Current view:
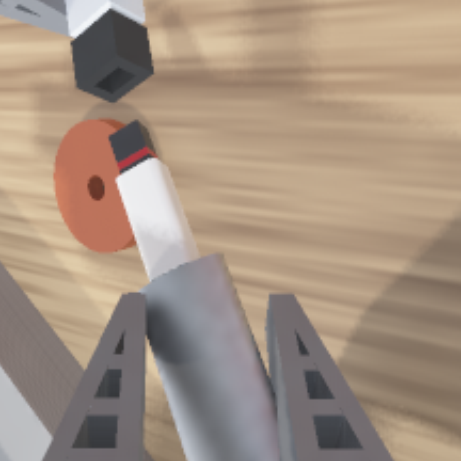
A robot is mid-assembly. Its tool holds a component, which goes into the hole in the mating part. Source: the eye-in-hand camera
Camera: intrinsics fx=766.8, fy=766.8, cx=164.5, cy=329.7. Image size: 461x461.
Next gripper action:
Swing the component's rear end 9° left and 3° away from the camera, pivoting on its tip. Turn it 18° counterclockwise, as seen from its rear end. Shift the component 0.8 mm left and 3.0 mm away from the camera. Then guide it straight in.
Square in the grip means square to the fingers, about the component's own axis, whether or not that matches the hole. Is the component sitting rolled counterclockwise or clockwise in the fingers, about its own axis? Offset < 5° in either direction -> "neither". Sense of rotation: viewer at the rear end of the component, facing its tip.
counterclockwise
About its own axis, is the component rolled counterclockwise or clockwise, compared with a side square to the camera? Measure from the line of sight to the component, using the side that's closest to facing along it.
counterclockwise
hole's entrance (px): (115, 80)
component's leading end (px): (127, 131)
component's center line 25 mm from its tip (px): (173, 262)
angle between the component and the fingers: 31°
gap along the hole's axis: 12.1 mm
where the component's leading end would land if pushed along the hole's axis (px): (118, 69)
